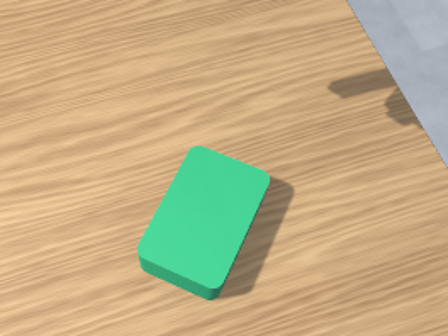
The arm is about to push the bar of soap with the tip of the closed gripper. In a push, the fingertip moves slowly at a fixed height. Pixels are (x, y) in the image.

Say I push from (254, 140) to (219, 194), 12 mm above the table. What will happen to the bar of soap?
It slides along with almost no turn.
